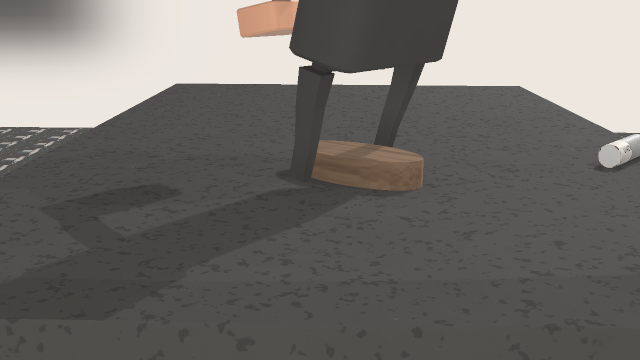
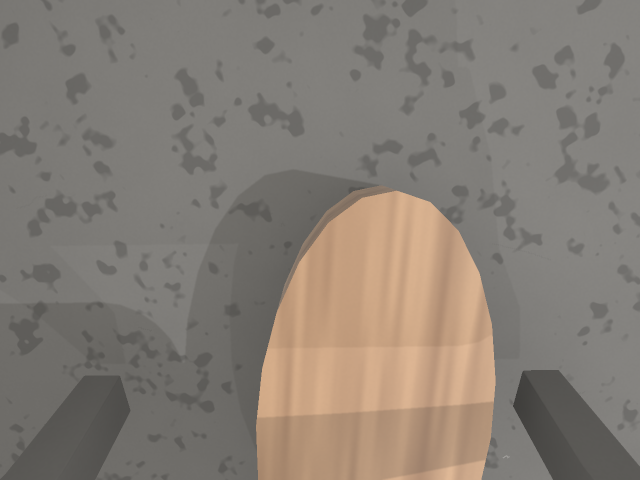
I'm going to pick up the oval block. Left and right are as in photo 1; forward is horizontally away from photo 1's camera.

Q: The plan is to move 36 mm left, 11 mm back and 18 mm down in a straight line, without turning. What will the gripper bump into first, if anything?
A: The oval block
